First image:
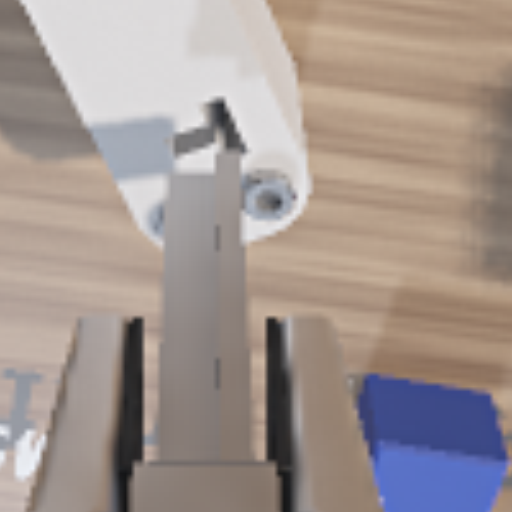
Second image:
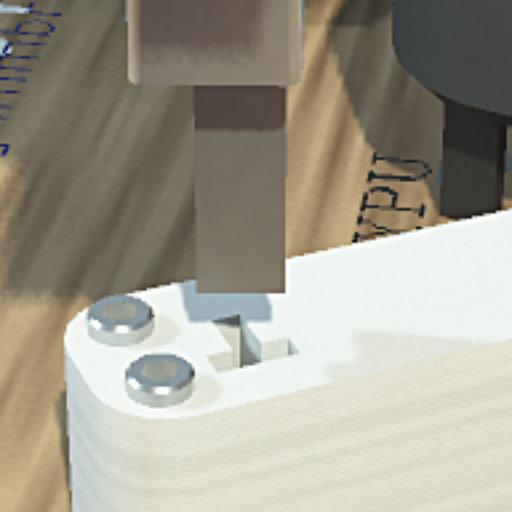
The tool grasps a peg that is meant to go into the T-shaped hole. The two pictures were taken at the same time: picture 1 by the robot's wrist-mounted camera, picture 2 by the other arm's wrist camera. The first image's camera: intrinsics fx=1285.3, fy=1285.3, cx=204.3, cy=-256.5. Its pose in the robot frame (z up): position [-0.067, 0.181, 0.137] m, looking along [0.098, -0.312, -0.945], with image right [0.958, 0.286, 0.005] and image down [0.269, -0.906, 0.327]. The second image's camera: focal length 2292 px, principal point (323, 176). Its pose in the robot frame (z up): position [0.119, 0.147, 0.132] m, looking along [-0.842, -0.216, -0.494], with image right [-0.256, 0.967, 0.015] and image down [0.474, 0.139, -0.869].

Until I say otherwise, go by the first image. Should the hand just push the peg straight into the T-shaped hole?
No. Twist the peg 22° counterclockwise, as seen from its tail end. Then guide it straight in.
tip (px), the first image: (203, 181)
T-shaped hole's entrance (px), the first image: (202, 137)
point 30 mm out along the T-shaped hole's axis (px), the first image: (203, 352)
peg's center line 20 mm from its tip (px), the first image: (203, 329)
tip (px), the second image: (240, 270)
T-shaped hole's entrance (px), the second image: (242, 340)
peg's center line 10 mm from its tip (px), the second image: (240, 169)
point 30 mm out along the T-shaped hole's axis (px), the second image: (241, 32)
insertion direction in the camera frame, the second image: [-0.02, 0.87, 0.49]
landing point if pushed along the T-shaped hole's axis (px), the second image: (241, 340)
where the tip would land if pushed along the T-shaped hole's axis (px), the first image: (202, 137)
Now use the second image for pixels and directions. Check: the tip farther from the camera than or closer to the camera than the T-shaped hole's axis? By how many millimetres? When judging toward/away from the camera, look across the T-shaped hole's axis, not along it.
0 mm
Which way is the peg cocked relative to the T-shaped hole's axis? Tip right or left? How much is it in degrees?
0°
